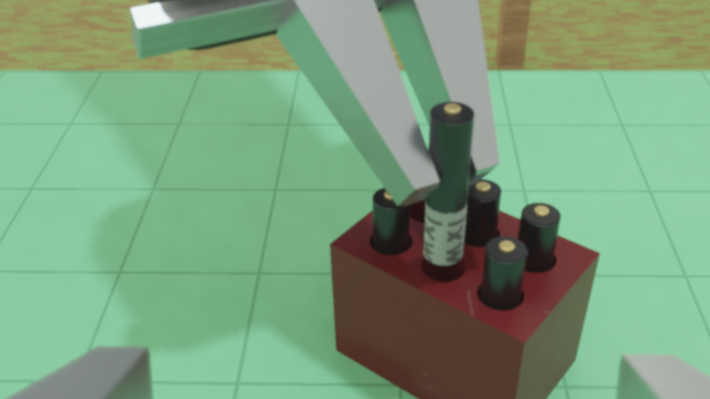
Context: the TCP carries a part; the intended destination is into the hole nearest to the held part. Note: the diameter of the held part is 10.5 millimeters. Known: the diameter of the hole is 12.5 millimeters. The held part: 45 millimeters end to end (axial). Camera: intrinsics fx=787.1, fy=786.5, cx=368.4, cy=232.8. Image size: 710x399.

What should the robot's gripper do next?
Shift the part 2 mm away from the camera. Then slide it straight in.
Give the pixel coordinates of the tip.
(443, 253)
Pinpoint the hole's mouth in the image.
(443, 266)
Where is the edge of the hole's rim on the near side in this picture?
(442, 281)
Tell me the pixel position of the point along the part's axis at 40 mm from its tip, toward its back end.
(451, 126)
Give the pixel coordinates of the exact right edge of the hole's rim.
(466, 268)
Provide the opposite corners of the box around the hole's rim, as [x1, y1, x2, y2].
[421, 251, 466, 281]
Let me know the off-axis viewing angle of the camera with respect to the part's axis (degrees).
49°
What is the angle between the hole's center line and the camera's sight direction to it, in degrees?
48°
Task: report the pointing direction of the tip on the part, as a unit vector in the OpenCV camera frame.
[0.01, 0.77, 0.64]
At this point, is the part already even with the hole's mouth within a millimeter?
no
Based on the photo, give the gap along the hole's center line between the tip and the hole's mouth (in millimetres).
6 mm
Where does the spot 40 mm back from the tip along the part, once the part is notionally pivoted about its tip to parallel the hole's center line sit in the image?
(450, 126)
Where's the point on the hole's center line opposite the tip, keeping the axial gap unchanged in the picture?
(444, 249)
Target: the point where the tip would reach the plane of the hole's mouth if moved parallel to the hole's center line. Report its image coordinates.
(442, 270)
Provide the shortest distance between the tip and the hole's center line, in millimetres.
2 mm
